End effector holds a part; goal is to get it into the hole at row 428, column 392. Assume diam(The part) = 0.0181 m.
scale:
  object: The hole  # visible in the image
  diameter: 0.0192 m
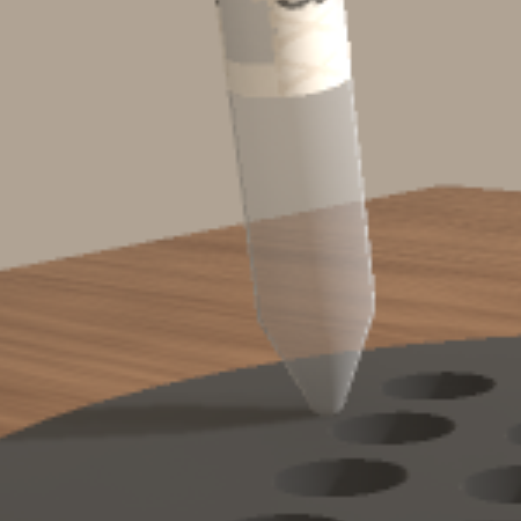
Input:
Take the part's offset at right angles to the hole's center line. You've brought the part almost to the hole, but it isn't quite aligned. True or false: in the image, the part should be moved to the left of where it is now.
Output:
False
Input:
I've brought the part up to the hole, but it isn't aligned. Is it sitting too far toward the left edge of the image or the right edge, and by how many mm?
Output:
The left edge, 9.6 mm
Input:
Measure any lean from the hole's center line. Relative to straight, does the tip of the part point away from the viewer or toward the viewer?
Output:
away
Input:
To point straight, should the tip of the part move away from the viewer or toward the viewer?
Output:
toward
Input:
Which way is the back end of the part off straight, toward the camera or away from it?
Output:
Toward the camera, by 11°.
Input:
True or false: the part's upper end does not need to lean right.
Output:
false
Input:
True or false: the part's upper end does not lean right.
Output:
true
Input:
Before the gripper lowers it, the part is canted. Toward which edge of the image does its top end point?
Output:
Left
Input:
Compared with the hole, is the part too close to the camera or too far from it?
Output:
Too far
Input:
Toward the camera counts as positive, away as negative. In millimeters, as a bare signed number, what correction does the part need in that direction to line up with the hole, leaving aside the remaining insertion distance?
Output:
11.6
